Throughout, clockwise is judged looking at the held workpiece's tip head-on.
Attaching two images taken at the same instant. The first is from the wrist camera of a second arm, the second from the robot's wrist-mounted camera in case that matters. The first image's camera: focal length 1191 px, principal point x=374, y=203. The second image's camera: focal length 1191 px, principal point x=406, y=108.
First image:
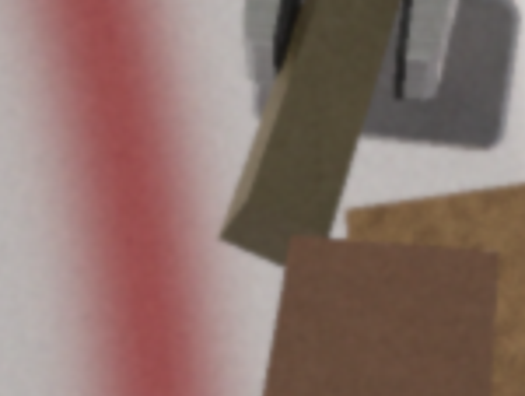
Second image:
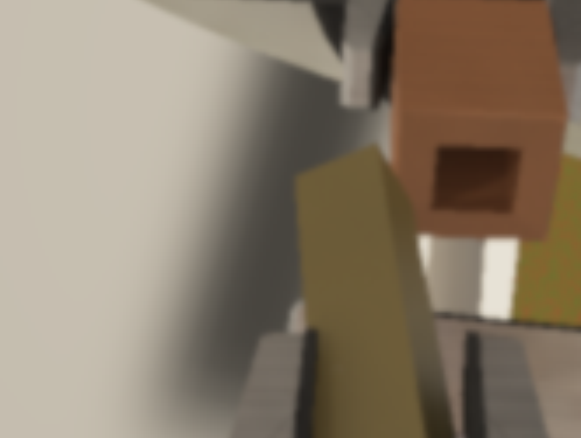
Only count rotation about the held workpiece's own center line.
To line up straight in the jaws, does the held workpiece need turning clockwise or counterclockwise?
counterclockwise
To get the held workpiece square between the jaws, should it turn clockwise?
no
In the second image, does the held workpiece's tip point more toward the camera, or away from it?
away
